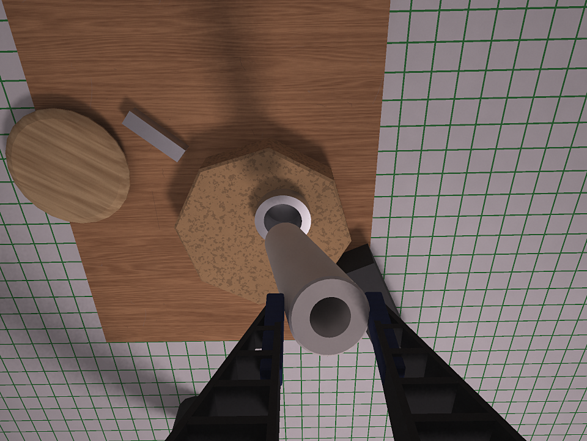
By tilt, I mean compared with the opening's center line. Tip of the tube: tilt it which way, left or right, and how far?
6° to the right

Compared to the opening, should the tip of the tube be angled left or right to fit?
Right.

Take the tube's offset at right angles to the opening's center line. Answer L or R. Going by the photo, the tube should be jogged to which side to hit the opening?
L

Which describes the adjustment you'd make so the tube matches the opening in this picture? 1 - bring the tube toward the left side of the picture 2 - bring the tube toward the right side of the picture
1

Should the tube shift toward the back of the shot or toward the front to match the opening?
Toward the back

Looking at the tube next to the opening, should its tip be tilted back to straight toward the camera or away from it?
Its tip should be tilted back toward the camera.

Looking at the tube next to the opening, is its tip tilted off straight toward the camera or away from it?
Its tip is tilted off away from the camera.

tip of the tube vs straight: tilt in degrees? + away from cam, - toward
+20°
